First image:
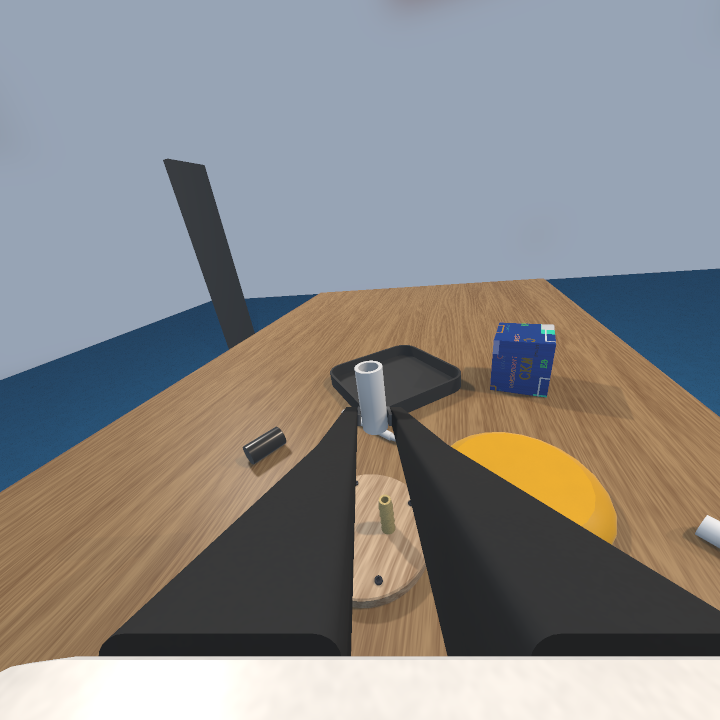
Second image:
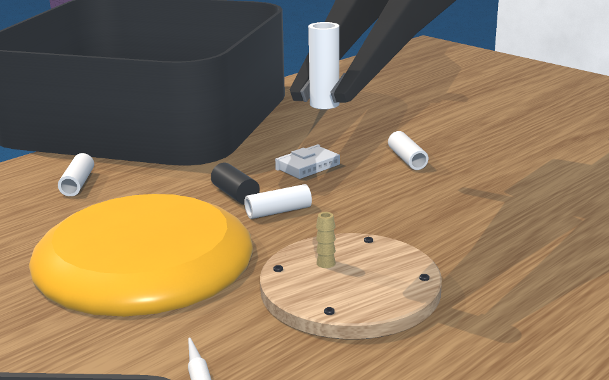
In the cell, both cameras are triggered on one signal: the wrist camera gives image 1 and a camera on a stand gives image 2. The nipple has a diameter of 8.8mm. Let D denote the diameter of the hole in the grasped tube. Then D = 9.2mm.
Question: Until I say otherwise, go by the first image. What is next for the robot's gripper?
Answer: It's lined up and straight, so guide it straight on.
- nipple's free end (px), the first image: (384, 499)
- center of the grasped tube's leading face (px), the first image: (375, 427)
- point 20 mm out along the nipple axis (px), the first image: (381, 474)
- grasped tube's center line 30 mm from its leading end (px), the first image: (369, 374)
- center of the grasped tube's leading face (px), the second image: (324, 104)
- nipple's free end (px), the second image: (325, 215)
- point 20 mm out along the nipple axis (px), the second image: (325, 174)
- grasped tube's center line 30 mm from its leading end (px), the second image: (323, 35)
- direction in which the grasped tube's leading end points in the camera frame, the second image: [0.02, 0.91, 0.41]
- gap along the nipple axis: 52 mm
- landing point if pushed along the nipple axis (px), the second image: (325, 215)
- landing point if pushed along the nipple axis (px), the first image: (384, 499)
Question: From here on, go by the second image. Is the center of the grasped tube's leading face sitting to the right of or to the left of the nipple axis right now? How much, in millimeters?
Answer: 0 mm
